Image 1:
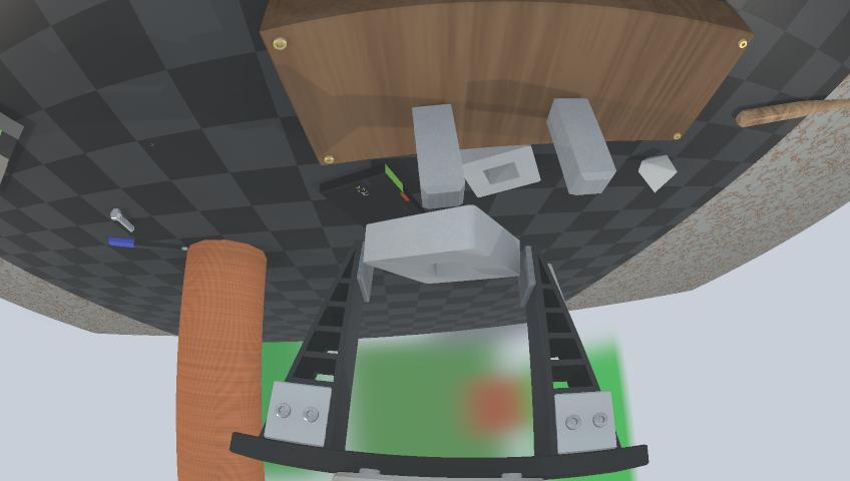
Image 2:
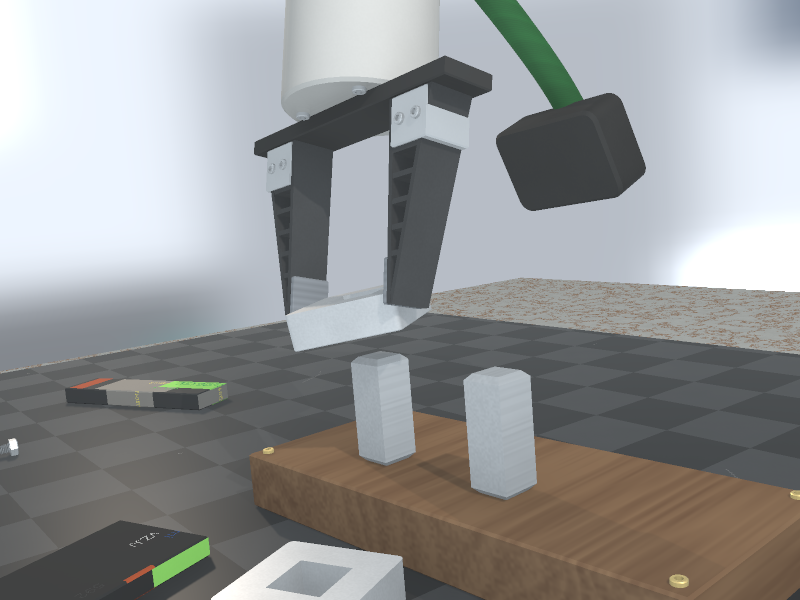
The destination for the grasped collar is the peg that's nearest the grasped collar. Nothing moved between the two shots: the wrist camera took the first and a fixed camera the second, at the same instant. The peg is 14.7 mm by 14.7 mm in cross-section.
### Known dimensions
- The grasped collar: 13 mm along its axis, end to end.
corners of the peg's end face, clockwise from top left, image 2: (358, 356), (380, 351), (399, 353), (377, 359)
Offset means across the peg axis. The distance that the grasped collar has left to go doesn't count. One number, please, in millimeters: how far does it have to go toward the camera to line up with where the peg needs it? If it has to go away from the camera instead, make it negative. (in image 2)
-3.0 mm
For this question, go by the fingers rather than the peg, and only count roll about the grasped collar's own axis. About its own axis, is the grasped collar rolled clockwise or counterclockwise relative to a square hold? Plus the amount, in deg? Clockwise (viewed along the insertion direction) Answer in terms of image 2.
counterclockwise, 31°
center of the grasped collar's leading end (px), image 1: (446, 233)
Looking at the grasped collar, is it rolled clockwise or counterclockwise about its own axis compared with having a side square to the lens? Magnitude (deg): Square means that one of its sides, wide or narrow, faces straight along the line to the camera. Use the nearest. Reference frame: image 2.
clockwise, 21°
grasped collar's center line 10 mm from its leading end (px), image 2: (358, 302)
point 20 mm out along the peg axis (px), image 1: (450, 254)
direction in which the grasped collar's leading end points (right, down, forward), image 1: [0.04, -0.96, 0.28]
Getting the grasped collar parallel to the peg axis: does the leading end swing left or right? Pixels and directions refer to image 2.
left
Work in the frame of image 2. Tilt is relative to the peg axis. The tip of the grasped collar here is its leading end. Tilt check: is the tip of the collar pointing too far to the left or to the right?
right
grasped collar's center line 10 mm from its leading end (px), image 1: (445, 261)
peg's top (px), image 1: (443, 200)
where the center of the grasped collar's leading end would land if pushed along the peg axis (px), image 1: (443, 206)
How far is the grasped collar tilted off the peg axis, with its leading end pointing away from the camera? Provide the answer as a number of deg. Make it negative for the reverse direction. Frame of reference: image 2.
-3
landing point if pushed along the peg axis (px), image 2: (368, 357)
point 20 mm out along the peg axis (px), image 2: (374, 300)
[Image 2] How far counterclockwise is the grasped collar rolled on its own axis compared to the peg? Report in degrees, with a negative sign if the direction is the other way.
31
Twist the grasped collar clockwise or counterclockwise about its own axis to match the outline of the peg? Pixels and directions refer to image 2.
clockwise
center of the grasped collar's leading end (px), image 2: (365, 329)
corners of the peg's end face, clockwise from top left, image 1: (427, 194), (459, 191), (458, 205), (428, 208)
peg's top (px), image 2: (378, 355)
